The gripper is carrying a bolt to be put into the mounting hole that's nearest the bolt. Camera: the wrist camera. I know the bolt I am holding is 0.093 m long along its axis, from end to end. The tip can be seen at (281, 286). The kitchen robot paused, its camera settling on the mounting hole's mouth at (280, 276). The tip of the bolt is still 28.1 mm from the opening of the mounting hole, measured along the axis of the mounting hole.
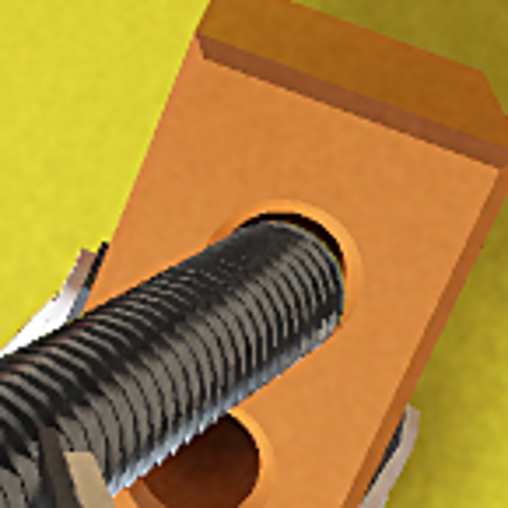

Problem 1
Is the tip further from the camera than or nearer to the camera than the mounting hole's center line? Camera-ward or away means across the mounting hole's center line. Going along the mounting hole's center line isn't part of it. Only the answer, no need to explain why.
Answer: Nearer
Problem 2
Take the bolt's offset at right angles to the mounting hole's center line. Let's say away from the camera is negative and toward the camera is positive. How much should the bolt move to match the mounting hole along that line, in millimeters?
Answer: -7 mm
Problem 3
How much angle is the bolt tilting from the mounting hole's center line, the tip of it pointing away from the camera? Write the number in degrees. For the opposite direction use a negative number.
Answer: -1
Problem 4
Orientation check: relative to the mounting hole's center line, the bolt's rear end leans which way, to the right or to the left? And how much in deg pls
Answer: Left, 21 degrees
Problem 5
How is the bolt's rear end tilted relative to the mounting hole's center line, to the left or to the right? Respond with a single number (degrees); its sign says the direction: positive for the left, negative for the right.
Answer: 21
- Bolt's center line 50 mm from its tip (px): (67, 419)
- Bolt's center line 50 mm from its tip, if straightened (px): (266, 449)
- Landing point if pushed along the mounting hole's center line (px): (286, 225)
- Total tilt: 21 degrees
